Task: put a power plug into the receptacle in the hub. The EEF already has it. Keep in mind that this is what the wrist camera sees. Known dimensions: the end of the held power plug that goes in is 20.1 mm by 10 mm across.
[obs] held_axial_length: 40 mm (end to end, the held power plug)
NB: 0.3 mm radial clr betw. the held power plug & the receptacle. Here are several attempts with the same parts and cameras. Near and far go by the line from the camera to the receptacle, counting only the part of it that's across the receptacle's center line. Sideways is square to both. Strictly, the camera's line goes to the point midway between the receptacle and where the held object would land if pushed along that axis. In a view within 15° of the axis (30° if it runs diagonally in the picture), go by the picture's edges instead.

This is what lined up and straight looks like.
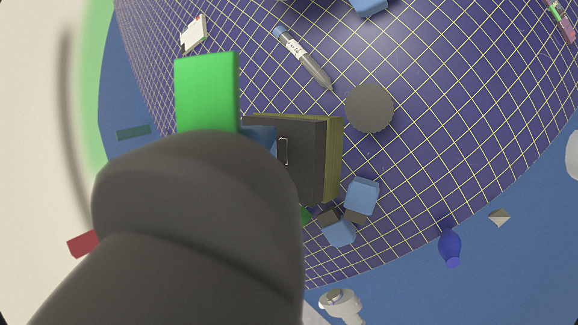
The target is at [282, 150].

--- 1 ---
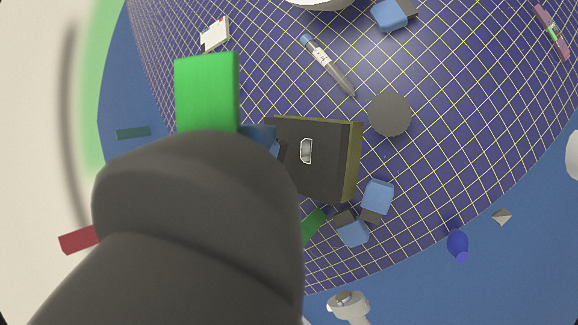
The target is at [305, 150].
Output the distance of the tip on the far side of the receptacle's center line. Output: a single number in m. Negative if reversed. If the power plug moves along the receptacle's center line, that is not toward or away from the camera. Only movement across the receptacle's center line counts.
0.0097
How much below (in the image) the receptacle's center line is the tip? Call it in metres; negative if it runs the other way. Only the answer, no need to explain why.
-0.0035
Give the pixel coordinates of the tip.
[282, 150]

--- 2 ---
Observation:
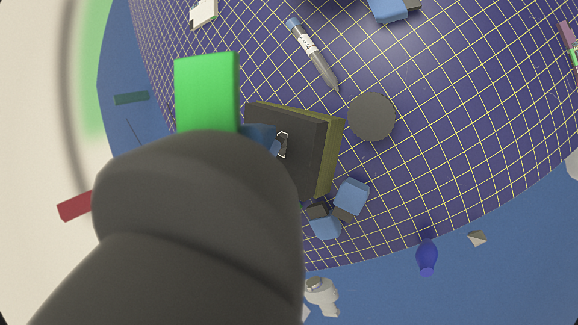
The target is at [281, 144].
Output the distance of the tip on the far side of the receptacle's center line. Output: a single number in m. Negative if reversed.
0.0022
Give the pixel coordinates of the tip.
[275, 145]

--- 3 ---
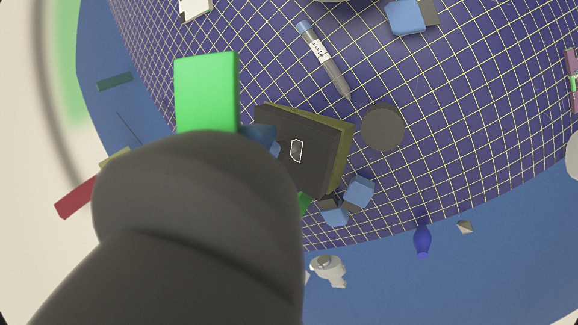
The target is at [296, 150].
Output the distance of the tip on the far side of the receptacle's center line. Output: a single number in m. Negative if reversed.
-0.0027
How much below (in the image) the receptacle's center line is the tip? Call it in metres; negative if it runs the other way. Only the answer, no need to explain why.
-0.0058
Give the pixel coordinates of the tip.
[282, 150]

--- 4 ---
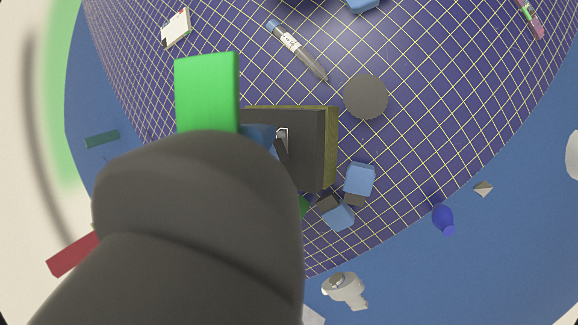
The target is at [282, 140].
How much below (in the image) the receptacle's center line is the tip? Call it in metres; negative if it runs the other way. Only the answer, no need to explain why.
0.0078
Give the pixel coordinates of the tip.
[282, 150]

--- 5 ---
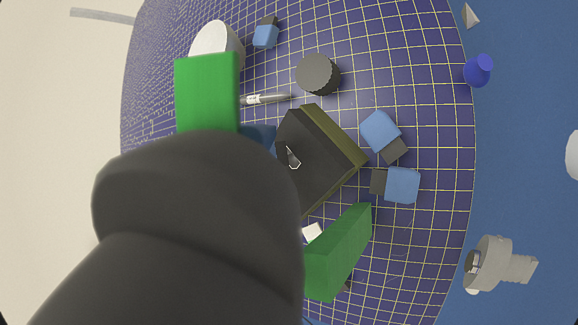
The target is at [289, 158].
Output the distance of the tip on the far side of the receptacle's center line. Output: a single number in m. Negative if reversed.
-0.0019
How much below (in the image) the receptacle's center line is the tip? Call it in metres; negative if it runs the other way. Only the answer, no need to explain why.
-0.0051
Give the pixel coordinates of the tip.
[283, 153]

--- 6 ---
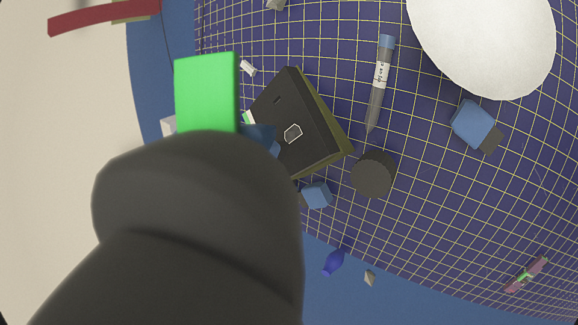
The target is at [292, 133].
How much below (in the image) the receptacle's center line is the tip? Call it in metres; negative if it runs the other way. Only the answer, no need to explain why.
0.0127
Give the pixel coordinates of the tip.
[282, 150]

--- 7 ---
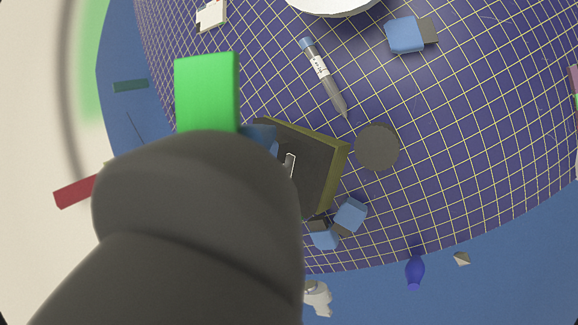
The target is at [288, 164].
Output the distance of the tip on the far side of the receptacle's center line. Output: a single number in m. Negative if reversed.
-0.0091
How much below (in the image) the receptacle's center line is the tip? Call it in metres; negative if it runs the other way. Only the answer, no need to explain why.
-0.0133
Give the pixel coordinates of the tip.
[282, 150]
